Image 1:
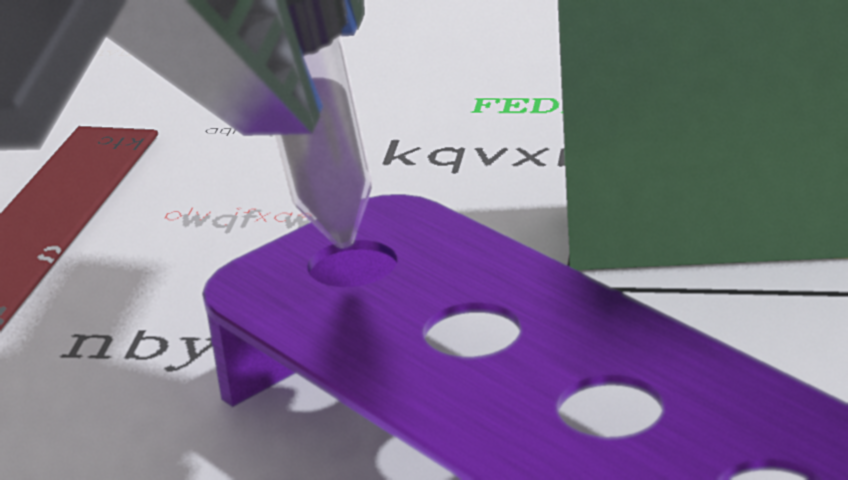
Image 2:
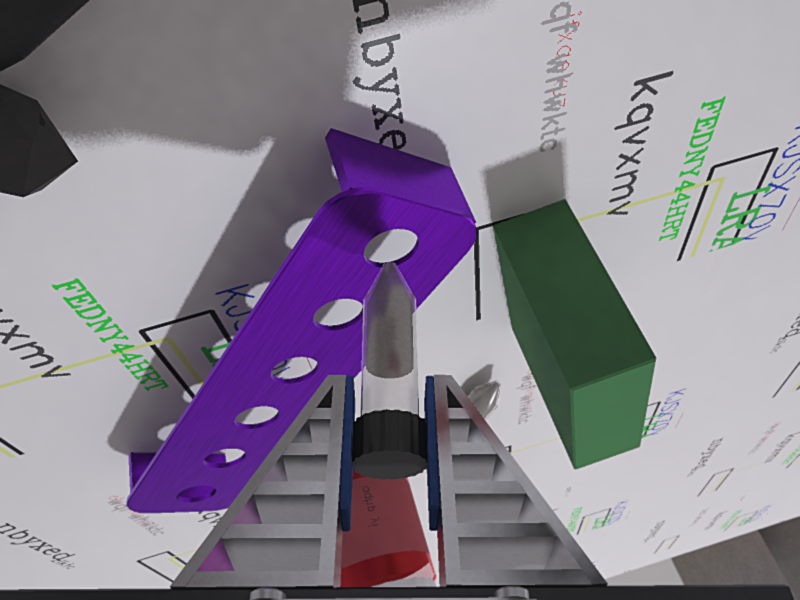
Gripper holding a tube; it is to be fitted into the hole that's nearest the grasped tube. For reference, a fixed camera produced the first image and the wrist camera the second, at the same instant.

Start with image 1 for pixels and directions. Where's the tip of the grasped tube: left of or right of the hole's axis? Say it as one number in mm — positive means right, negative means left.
-0.8
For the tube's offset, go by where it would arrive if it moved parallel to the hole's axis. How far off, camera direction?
1.5 mm too close to the camera.
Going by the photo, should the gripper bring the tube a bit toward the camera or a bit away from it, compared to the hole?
A bit away from the camera, 1.5 mm.
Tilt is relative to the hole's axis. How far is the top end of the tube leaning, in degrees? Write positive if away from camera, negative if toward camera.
-14°
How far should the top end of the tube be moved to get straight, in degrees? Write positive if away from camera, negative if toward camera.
+14°
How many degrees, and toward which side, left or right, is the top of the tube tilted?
5 degrees, left
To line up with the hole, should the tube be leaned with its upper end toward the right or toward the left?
Its upper end should be leaned toward the right.
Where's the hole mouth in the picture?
(352, 263)
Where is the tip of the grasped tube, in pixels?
(343, 240)
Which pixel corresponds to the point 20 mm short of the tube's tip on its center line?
(319, 139)
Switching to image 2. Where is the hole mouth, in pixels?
(391, 249)
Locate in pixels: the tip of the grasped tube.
(389, 265)
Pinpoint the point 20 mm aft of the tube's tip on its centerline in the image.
(389, 338)
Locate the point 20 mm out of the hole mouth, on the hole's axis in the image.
(415, 316)
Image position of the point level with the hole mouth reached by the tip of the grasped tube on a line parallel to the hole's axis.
(384, 249)
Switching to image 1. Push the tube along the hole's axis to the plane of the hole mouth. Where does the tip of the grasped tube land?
(347, 268)
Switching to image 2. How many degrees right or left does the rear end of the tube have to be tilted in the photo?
15° right.
